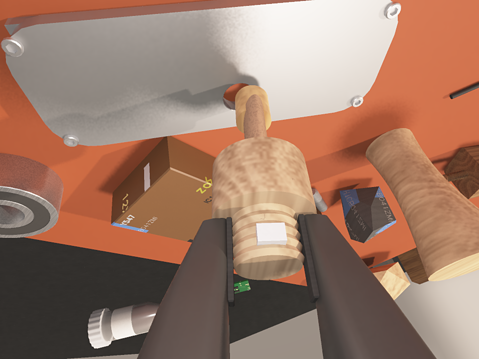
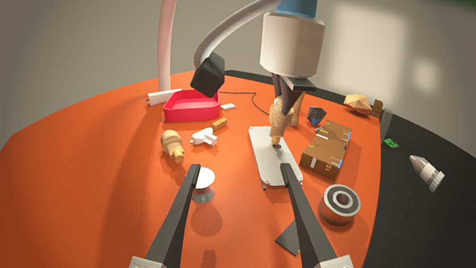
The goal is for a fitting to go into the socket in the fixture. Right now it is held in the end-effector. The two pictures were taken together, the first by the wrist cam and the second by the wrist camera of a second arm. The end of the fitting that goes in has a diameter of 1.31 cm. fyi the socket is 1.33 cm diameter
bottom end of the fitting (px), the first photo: (251, 98)
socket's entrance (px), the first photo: (239, 97)
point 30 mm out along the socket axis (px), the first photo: (256, 149)
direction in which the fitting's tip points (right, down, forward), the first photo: [-0.04, -0.79, 0.61]
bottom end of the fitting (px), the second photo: (275, 141)
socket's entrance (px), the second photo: (276, 146)
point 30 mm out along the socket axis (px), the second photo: (279, 127)
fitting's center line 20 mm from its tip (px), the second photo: (277, 130)
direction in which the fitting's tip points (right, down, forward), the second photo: [-0.03, 0.77, 0.64]
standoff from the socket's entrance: 4.8 mm
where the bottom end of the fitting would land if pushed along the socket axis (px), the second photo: (274, 144)
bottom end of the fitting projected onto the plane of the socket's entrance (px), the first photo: (248, 91)

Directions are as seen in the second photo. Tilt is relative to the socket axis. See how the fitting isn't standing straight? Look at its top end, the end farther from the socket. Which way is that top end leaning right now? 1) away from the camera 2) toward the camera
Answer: 2

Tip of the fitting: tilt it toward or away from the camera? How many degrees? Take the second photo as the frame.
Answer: Toward, 9°

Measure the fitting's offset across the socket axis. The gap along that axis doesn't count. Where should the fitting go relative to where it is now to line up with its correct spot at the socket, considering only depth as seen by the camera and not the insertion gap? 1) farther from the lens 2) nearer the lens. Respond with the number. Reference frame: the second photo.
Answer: 2

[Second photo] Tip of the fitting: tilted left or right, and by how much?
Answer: Left by 3°

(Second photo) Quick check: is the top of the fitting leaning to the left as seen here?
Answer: No.

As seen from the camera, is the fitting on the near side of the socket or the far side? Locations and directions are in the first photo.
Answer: near
